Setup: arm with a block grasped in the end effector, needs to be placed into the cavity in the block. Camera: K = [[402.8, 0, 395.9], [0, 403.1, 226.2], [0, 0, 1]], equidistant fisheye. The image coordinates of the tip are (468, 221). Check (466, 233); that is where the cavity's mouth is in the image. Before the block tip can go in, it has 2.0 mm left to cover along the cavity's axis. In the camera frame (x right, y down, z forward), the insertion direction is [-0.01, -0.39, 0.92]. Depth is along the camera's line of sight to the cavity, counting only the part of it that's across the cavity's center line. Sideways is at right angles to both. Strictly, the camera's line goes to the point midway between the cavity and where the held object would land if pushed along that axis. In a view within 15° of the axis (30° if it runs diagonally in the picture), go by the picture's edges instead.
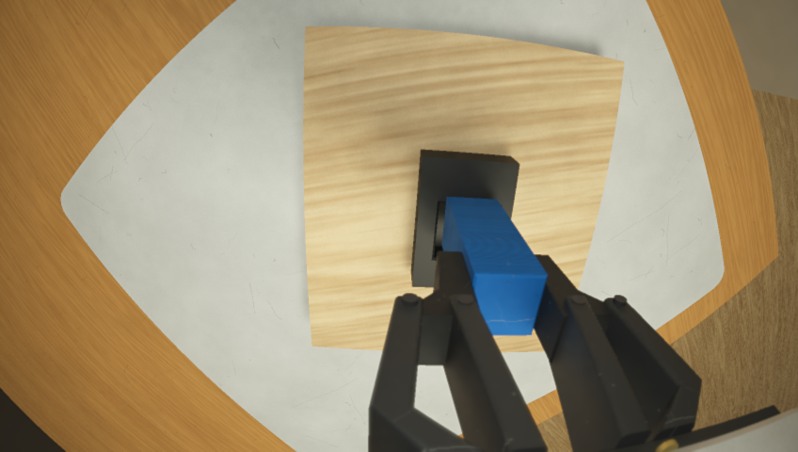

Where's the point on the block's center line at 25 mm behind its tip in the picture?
(478, 244)

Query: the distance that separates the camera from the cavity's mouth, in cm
19.8 cm

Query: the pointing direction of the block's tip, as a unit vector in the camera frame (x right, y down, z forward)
[-0.01, -0.40, 0.92]

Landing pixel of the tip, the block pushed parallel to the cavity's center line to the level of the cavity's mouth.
(468, 219)

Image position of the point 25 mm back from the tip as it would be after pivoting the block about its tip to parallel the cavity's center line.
(478, 243)

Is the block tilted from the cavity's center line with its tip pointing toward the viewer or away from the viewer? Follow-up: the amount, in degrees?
0 degrees

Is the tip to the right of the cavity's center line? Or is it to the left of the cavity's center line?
right

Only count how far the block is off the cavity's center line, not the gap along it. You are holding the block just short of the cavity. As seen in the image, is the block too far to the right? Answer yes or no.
Yes

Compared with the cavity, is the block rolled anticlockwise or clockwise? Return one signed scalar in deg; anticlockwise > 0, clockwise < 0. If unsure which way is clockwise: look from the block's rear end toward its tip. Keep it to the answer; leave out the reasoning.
0

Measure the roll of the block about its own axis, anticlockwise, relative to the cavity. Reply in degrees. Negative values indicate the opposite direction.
0

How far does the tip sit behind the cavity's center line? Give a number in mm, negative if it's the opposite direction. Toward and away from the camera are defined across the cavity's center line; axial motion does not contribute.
-6.3

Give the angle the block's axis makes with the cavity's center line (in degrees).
0
